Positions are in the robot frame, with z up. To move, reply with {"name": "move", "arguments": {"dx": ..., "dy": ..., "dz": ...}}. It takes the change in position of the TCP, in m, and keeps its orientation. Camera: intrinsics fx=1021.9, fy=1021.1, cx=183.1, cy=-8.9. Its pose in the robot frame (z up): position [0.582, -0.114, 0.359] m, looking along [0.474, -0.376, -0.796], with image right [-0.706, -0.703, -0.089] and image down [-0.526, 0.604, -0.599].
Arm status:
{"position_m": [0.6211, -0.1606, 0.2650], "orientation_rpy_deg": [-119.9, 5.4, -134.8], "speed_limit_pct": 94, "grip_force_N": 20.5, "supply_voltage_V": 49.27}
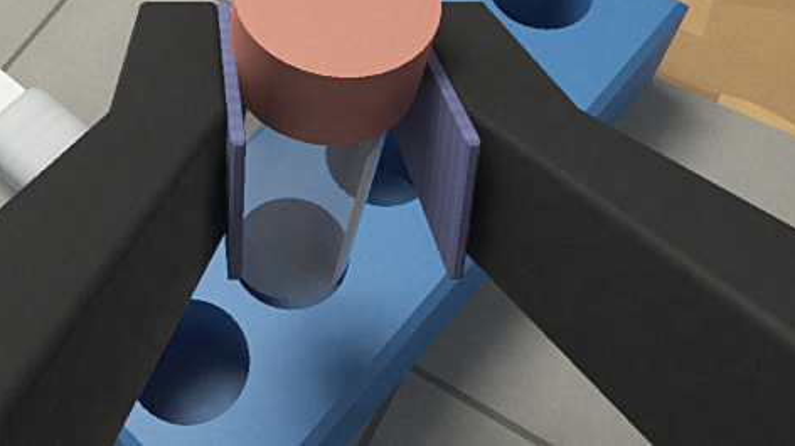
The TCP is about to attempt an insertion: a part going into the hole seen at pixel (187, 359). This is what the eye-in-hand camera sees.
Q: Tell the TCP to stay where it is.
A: {"name": "move", "arguments": {"dx": 0.0000, "dy": 0.0000, "dz": 0.0000}}
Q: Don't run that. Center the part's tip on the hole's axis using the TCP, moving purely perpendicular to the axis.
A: {"name": "move", "arguments": {"dx": 0.0059, "dy": 0.0153, "dz": 0.0000}}
